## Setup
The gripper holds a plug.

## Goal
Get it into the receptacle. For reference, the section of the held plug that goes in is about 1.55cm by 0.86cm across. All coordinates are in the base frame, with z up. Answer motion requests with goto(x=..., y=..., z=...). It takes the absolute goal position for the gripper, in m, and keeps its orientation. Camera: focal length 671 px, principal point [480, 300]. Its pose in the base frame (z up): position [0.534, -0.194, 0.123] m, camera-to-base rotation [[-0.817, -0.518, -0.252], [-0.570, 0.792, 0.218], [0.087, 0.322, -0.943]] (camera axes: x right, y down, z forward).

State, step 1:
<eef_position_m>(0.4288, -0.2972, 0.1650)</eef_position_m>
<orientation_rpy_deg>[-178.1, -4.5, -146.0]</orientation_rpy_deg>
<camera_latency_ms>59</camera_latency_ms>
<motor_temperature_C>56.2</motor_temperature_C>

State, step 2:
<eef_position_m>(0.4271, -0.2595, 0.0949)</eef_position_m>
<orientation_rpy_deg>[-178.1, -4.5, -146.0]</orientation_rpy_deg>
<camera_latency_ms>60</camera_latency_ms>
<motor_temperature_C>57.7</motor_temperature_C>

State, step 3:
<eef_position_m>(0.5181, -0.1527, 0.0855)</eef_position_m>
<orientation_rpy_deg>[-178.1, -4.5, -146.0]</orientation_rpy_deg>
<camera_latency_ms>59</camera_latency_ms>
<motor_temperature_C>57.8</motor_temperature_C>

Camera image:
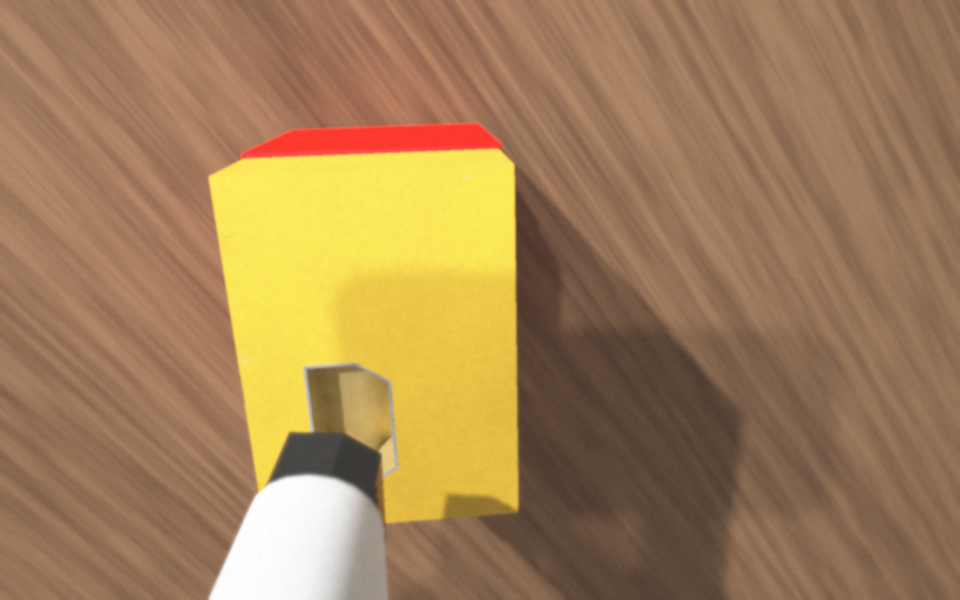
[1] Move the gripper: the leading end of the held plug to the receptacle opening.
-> goto(x=0.5182, y=-0.1527, z=0.0725)
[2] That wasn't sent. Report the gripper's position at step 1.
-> (0.4288, -0.2972, 0.1650)
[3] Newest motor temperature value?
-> 57.8 C
